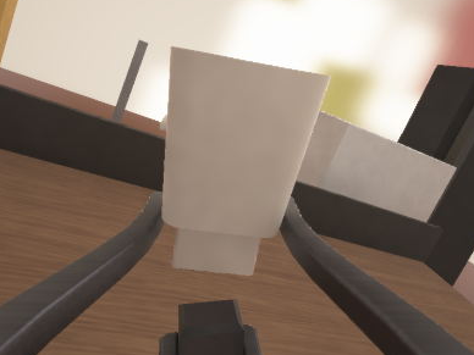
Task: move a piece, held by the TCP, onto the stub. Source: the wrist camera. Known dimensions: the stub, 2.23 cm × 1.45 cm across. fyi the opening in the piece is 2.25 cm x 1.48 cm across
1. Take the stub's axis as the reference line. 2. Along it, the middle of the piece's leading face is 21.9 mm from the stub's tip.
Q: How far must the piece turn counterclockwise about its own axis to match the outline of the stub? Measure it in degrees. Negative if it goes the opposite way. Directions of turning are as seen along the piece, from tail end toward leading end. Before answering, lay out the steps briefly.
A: Across its leading end, its midline runs from (173, 250) to (249, 258)
Matched to the stub, that would run from (173, 252) to (248, 256)
So it's rolled about 5° clockwise
So: 5
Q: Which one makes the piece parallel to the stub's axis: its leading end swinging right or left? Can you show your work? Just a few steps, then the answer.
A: Leading end at (212, 254)
50 mm back along its center line: (238, 115)
If it were straight, that would be at (217, 114)
The difference has a component of 20.7 px right
At about 3.18 px/mm, that's 20.7 / 3.18 = 6.5 mm
Its tail end leans asin(6.5 / 50) = 7° that way, so its leading end points left
So: Right
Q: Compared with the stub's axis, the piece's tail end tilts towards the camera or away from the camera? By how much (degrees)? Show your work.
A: If it were straight, the piece would be seen about 55° from end-on
It's seen about 57° from end-on
Its tail end leans 57 - 55 = 2° away from the camera, so its leading end points towards the camera
So: 2° away
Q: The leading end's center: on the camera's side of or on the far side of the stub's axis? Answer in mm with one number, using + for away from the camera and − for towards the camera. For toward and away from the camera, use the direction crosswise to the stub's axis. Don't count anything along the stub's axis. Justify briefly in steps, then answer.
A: Leading end at (212, 254), stub at (210, 312)
Gap along the axis ≈ 21.9 mm
Pushed straight on, it lands at (209, 307)
Its miss has a component of 5.1 px away from the camera
Scale that way ≈ 2.16 px/mm
Offset = 5.1 / 2.16 = 2.4 mm
So: 2.4
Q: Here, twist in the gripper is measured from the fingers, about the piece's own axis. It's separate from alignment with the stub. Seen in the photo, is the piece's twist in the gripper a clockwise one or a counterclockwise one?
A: It's a counterclockwise twist.
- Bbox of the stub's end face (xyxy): [184, 299, 238, 327]
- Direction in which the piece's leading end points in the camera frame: [-0.18, 0.96, 0.21]
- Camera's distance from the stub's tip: 13.2 cm
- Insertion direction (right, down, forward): [-0.05, 0.97, 0.24]
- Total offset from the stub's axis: 2.4 mm
